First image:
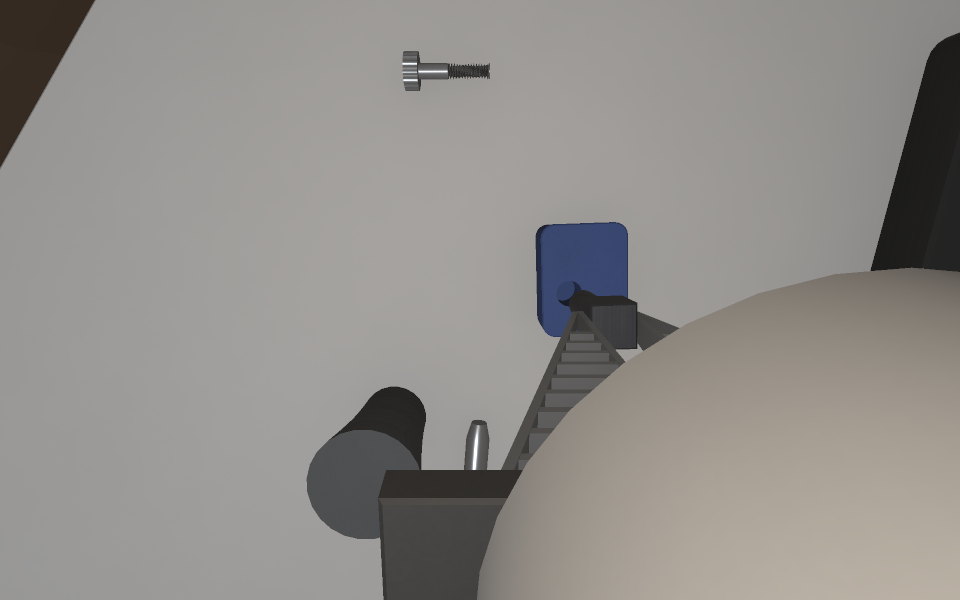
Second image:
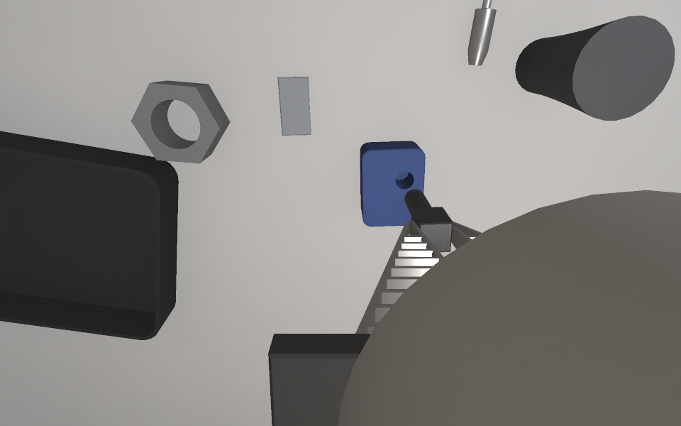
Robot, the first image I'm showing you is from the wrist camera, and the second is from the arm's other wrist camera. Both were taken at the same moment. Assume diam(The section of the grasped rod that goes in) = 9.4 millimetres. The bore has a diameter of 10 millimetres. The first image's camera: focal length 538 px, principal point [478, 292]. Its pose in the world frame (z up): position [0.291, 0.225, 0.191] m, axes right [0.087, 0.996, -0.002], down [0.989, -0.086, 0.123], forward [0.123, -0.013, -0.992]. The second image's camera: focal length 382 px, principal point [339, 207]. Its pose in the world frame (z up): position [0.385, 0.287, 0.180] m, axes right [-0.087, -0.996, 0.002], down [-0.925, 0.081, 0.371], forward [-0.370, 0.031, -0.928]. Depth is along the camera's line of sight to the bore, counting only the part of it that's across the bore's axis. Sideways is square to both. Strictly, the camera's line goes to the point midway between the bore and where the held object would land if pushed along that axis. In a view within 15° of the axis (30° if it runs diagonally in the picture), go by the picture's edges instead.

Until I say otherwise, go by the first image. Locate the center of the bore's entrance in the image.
[569, 293]

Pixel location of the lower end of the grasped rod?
[583, 304]

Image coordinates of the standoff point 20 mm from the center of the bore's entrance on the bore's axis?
[578, 300]

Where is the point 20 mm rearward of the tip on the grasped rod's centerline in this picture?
[596, 313]

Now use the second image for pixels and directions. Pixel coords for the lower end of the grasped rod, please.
[414, 198]

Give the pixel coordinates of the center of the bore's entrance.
[404, 180]

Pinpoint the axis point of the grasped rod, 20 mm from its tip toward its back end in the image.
[423, 215]

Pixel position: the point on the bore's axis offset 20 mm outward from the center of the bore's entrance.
[411, 192]

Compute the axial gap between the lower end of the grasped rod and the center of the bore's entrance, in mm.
27.9

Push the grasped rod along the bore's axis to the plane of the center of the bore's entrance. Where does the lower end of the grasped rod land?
[404, 180]

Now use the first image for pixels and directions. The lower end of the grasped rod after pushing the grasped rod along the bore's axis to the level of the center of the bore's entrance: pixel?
[569, 293]

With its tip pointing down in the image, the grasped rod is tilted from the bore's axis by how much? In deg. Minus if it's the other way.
0

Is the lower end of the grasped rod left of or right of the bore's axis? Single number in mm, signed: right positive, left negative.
0.0
